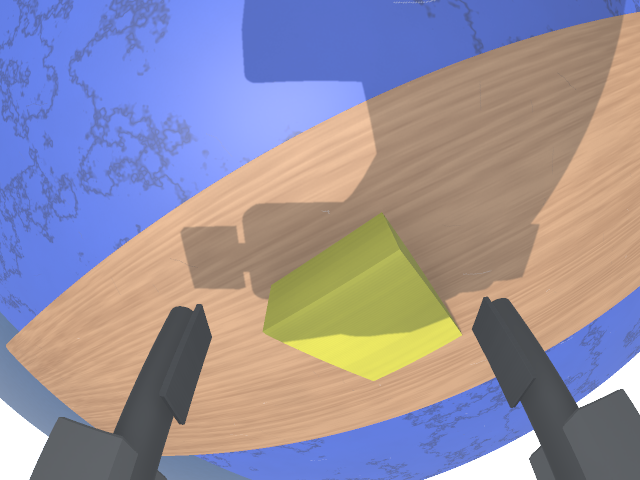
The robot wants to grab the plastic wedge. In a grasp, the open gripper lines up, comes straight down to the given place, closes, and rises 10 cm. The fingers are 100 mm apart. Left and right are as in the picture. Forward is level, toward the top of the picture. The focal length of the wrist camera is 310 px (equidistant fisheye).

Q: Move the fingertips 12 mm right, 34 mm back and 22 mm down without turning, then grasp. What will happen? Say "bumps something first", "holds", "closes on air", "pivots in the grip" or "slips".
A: slips

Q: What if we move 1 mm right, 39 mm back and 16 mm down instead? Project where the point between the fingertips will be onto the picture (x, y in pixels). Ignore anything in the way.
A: (341, 358)
